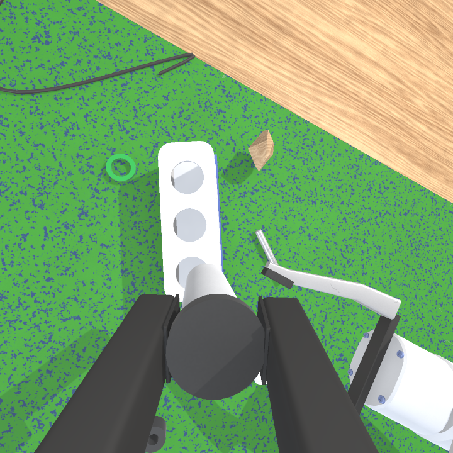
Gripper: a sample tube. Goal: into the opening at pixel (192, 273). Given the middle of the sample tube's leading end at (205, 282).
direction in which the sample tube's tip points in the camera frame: [-0.13, -0.01, 0.99]
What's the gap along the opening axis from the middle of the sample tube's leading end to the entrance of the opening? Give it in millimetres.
Unclear when looking along the axis: roughly 36 to 57 mm. A look from the side would settle it.
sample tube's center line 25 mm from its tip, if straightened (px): (201, 291)
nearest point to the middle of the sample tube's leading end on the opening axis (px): (183, 283)
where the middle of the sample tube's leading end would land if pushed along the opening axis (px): (209, 272)
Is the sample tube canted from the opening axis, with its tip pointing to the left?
yes
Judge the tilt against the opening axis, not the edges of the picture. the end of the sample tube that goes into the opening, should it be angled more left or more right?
right
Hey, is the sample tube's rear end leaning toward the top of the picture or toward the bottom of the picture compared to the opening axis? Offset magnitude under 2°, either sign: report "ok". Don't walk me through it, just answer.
down
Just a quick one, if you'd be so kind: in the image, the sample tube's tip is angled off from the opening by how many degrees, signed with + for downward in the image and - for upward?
-3°
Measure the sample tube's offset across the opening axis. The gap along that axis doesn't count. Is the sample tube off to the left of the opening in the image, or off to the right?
It's off to the right.
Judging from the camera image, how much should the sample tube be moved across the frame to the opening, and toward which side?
14.4 mm toward the left
